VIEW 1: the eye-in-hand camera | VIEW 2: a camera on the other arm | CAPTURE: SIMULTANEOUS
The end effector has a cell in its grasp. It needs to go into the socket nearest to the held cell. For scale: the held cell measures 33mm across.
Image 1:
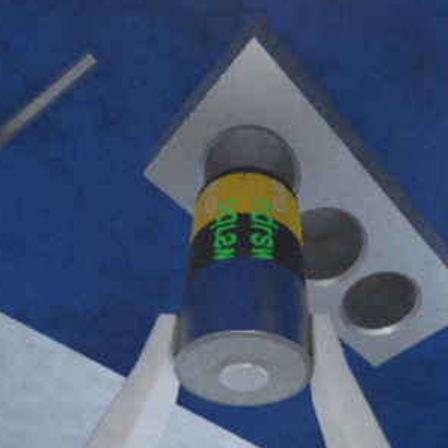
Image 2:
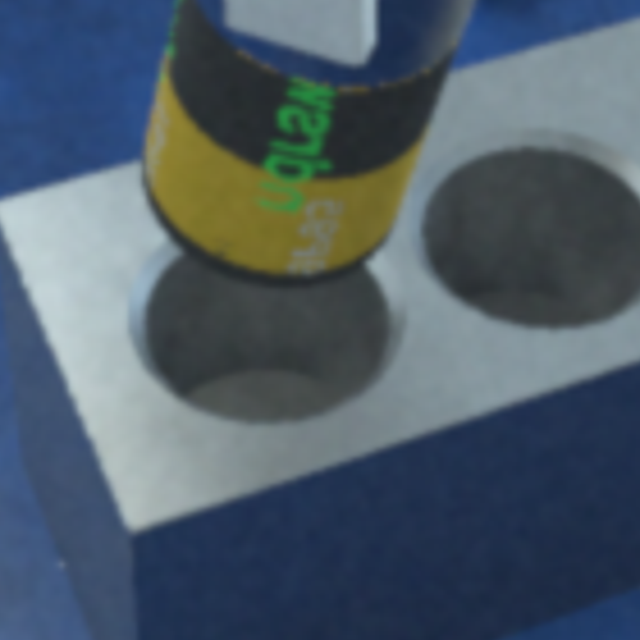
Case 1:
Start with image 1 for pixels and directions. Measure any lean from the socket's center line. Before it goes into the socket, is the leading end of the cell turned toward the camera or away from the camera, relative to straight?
toward
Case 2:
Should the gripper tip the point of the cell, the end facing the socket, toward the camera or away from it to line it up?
Away from it
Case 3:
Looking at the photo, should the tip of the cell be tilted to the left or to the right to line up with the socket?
To the right.
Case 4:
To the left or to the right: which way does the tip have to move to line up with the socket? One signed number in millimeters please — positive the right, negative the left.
0
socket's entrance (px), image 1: [249, 179]
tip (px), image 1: [247, 213]
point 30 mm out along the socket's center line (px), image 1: [246, 219]
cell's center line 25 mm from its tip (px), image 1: [246, 267]
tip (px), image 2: [270, 184]
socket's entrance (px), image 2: [267, 310]
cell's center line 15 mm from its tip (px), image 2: [292, 109]
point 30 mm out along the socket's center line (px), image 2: [269, 160]
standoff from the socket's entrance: 25 mm
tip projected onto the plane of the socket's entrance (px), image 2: [268, 310]
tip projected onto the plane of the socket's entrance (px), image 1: [249, 180]
